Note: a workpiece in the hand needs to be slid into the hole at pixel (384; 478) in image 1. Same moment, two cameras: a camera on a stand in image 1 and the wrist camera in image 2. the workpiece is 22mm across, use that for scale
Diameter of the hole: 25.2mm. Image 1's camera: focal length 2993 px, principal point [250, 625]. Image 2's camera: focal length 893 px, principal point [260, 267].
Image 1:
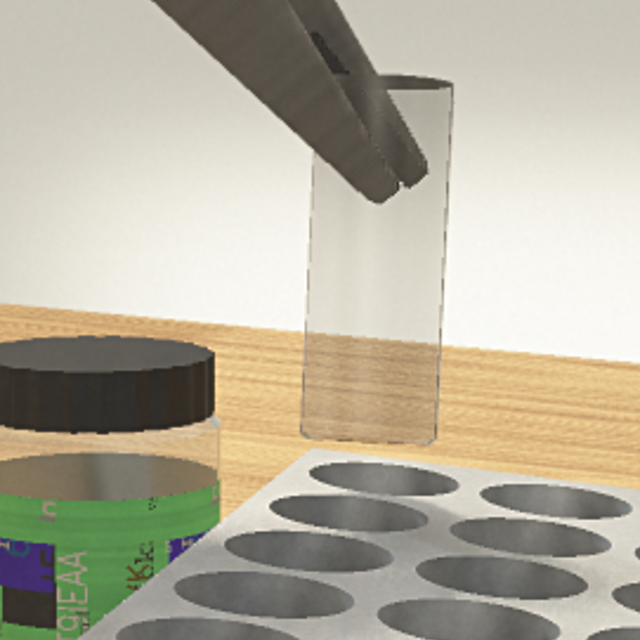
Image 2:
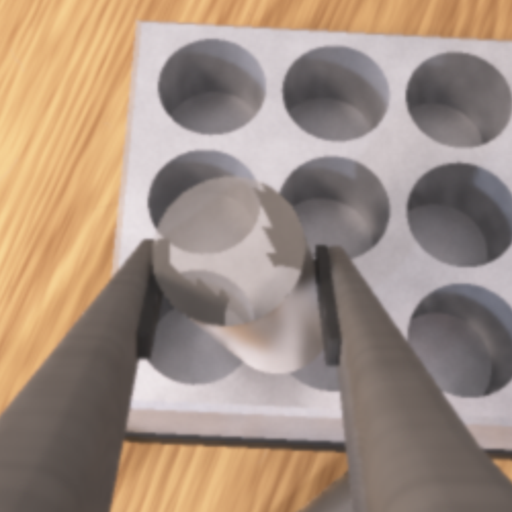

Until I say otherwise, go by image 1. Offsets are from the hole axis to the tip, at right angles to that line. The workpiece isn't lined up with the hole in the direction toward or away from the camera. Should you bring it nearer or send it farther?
Farther
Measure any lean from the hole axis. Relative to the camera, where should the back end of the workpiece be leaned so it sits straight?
Toward the camera
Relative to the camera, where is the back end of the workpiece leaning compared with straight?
Away from the camera
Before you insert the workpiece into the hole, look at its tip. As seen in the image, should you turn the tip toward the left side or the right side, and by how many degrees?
The left side, 3 degrees
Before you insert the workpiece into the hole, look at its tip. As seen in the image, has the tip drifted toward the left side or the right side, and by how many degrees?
The right side, 3 degrees
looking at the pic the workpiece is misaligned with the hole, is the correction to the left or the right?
to the right
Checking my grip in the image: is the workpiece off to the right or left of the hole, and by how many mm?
Left, 3 mm
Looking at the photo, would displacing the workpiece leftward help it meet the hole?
No
